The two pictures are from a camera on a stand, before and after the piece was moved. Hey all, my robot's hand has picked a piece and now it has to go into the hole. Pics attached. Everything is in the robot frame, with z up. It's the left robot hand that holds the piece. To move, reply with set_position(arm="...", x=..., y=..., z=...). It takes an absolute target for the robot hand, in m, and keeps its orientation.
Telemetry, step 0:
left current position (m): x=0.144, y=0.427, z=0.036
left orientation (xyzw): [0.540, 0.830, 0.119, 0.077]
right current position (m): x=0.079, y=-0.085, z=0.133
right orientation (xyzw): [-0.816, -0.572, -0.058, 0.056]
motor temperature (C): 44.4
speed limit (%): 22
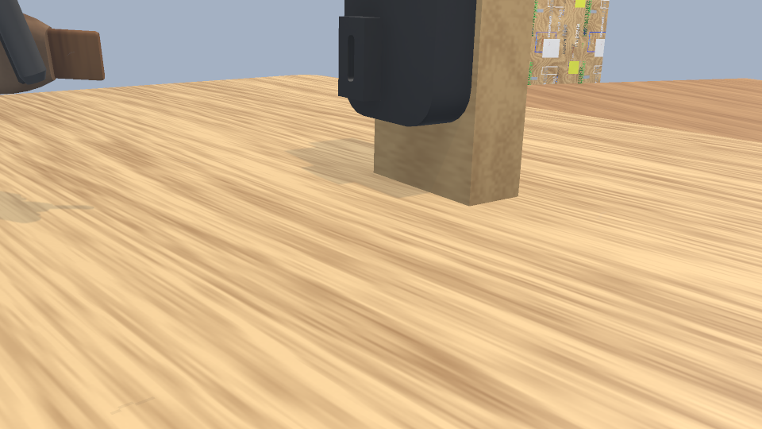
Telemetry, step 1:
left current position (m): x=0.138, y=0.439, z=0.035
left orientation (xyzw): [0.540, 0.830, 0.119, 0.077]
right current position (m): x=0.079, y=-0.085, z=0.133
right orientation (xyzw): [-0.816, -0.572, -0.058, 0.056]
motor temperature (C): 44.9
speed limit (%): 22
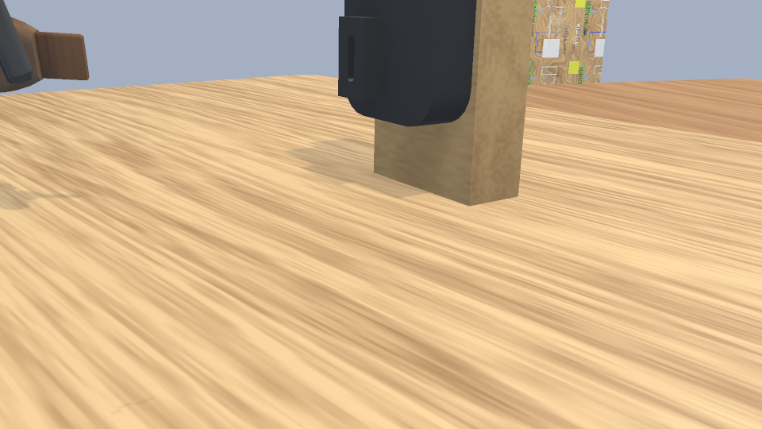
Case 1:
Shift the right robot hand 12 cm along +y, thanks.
set_position(arm="right", x=0.079, y=0.035, z=0.133)
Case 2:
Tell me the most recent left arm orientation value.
[0.540, 0.830, 0.119, 0.077]
